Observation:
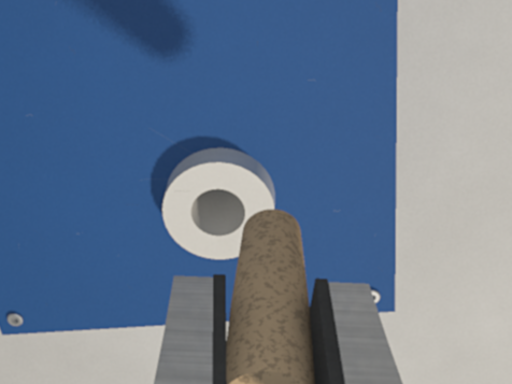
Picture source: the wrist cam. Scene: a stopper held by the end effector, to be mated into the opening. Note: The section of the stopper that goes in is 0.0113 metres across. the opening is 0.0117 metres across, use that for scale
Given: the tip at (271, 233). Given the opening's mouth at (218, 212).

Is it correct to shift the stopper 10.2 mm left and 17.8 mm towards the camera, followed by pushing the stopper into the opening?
Not yet. That move goes the wrong way. Move the stopper 10.2 mm left and 17.8 mm away from the camera. Then guide it straight in.
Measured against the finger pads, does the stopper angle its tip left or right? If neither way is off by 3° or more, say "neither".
right
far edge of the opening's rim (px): (216, 235)
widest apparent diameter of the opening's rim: 54 px
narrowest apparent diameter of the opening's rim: 47 px
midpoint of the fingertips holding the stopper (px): (266, 301)
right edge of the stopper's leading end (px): (300, 235)
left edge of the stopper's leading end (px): (242, 232)
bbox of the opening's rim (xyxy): [190, 189, 245, 235]
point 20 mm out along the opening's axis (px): (211, 266)
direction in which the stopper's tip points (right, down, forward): [0.13, -0.62, 0.77]
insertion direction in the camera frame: [0.13, -0.62, 0.77]
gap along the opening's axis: 34.9 mm
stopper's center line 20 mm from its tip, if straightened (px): (269, 308)
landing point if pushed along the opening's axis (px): (273, 139)
